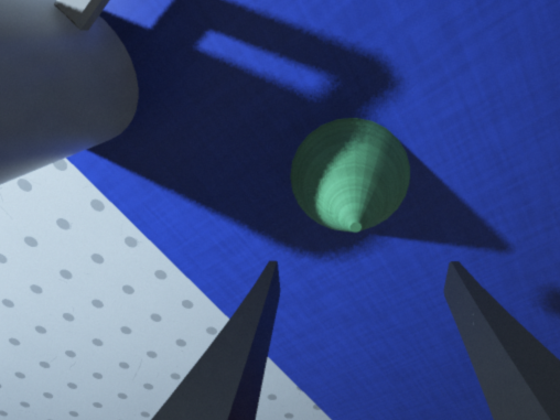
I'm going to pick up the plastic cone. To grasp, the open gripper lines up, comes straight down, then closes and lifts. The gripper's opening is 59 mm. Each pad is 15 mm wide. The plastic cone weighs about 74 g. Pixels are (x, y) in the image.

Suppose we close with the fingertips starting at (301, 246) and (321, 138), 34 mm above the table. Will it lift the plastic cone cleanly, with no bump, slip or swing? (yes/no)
no
